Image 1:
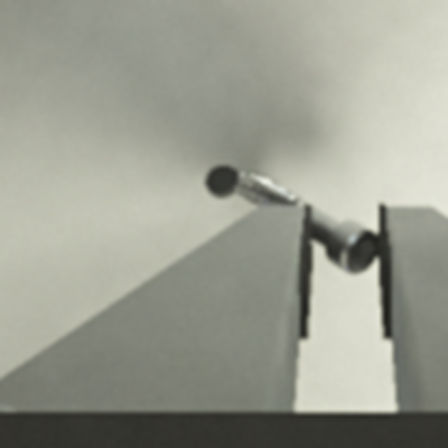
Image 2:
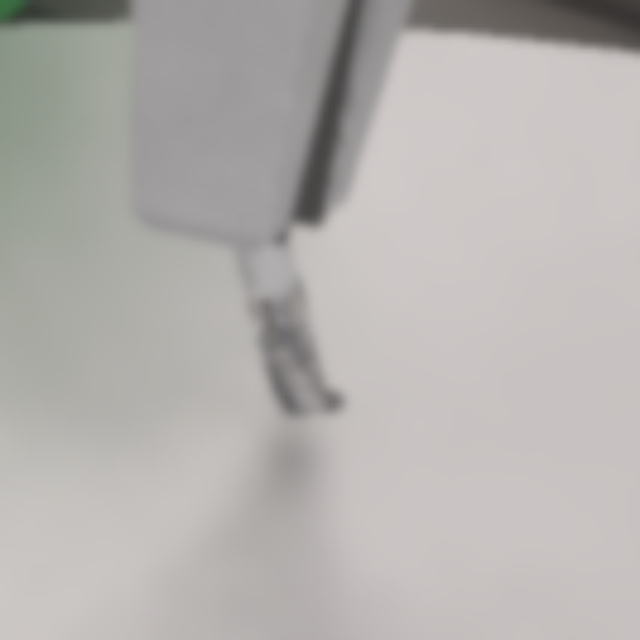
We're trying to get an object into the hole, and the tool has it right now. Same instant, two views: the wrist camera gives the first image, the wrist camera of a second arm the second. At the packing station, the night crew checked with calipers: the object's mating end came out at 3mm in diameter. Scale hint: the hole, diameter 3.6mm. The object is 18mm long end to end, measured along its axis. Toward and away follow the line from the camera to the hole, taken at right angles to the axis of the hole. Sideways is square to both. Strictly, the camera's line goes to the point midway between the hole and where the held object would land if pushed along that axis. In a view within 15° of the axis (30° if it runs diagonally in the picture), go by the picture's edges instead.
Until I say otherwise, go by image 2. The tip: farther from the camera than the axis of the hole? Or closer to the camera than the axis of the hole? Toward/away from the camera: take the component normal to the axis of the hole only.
Closer

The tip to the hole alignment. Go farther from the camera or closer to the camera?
Farther

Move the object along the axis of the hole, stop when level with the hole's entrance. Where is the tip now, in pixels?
[299, 418]

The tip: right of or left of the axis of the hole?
Left

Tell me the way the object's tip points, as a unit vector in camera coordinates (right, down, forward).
[0.15, 0.68, 0.71]

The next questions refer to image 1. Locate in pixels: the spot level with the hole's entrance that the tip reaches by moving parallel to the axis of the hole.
[245, 180]

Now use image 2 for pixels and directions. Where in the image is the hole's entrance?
[312, 400]

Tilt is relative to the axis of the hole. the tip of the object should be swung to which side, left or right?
left

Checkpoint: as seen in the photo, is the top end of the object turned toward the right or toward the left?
left

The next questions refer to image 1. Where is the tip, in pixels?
[247, 183]

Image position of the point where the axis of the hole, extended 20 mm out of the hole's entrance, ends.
[258, 253]

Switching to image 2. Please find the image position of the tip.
[300, 398]

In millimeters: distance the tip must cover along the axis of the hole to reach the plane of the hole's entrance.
1 mm

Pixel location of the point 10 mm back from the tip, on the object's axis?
[267, 265]

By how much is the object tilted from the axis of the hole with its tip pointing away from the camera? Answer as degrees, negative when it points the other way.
+23

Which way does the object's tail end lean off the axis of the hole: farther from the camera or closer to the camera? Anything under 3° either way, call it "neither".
Closer

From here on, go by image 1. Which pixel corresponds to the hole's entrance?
[222, 181]

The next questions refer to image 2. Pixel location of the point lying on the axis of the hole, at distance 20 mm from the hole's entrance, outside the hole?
[336, 39]
